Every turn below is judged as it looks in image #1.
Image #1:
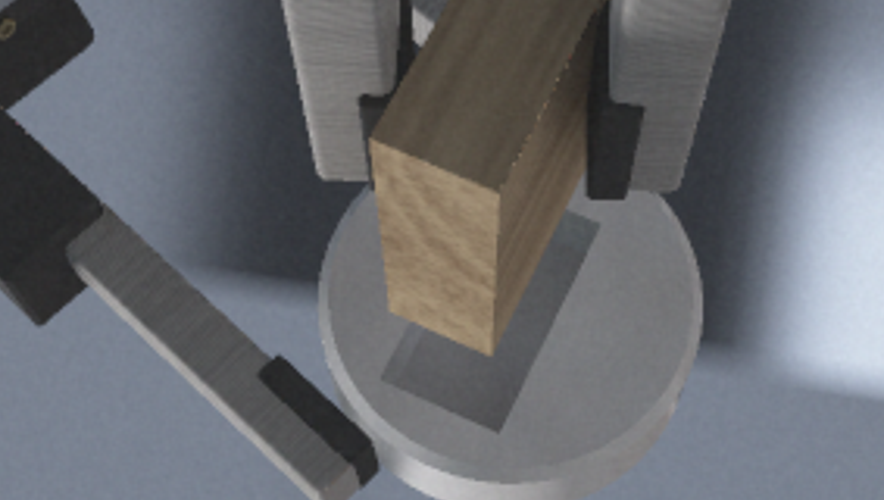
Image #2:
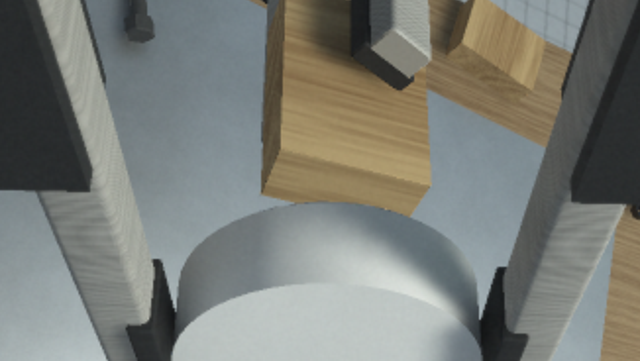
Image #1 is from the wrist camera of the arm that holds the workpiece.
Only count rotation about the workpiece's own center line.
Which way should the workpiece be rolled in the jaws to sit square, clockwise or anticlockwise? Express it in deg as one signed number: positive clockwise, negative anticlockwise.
-23

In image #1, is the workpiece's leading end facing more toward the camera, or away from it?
away

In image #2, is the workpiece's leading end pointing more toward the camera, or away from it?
toward
